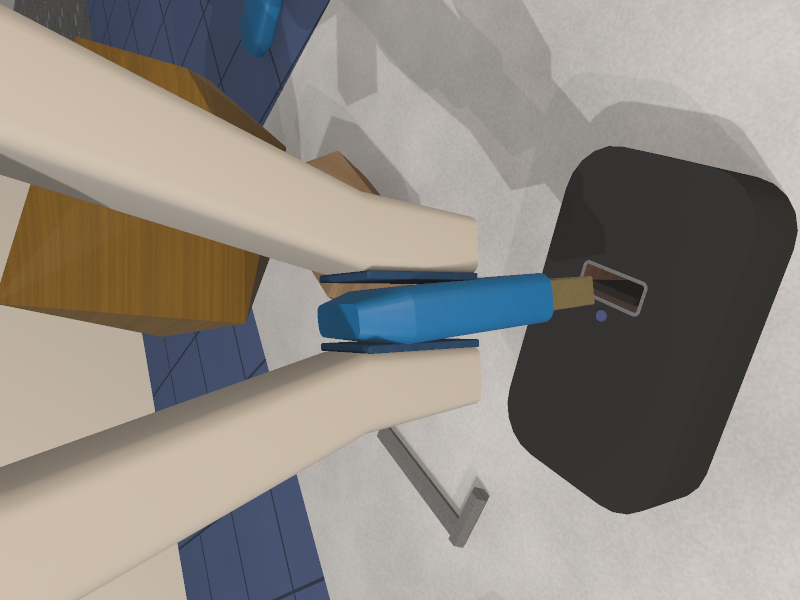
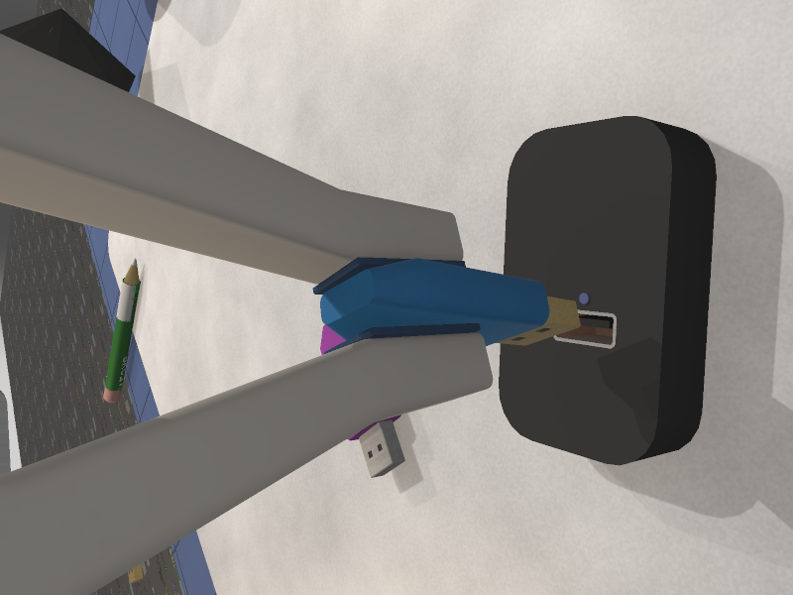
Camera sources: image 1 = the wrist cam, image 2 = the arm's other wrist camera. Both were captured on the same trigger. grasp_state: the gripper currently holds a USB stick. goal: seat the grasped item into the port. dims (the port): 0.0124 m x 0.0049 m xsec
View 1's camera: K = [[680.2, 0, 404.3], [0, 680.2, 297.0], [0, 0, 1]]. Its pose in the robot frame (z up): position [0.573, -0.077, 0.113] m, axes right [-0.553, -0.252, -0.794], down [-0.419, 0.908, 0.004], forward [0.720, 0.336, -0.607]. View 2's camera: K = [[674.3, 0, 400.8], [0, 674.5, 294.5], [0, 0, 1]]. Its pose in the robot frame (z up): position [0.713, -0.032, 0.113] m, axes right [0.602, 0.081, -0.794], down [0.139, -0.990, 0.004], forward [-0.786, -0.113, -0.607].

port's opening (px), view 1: (610, 287)
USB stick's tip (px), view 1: (566, 291)
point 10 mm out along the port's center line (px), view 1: (573, 287)
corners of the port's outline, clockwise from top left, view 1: (587, 262), (645, 286), (636, 313), (579, 288)
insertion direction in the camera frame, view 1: [0.79, 0.00, 0.61]
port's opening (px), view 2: (583, 327)
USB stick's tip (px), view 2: (549, 324)
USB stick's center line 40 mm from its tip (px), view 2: (360, 299)
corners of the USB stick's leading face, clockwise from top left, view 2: (520, 321), (576, 300), (581, 326), (525, 346)
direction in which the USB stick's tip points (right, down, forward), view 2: [0.76, 0.11, 0.64]
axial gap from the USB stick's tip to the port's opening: 10 mm
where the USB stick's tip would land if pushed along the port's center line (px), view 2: (588, 322)
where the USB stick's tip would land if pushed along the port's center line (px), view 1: (604, 291)
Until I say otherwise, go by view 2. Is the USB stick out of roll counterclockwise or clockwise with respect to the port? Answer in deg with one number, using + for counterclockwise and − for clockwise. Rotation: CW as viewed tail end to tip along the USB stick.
22
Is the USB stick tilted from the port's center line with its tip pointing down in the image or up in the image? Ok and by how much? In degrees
down, 6 degrees
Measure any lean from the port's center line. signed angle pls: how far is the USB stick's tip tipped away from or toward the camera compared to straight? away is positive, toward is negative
+3°
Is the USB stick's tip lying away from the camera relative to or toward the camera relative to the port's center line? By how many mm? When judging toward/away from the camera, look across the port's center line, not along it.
toward, 1 mm
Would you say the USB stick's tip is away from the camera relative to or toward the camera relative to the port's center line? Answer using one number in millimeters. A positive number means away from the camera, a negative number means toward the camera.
-1
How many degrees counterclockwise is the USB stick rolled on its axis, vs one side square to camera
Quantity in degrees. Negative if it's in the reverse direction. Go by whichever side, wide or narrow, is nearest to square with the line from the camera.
22
